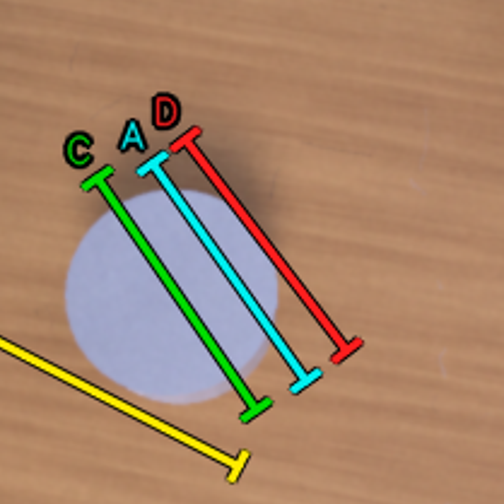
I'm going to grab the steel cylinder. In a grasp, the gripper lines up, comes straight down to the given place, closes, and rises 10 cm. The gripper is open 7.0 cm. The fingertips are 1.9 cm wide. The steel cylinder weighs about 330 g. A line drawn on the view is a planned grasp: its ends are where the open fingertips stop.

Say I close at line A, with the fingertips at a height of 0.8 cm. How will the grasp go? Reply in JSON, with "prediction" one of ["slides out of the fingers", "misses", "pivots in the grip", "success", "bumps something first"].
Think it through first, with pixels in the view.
Open fingertips: [152, 163] and [306, 380]
Way in: clear.
The fingers overlap it by 1.3 cm from their tips.
Width at the pads: 4.7 cm
Once gripped, the pads press on it about 15° from head-on.
Weight: about 330 g
Center of mass: [177, 299], 1.5 cm horizontally from the middle of where it's gripped
The pads can hold that.
Answer: {"prediction": "success"}
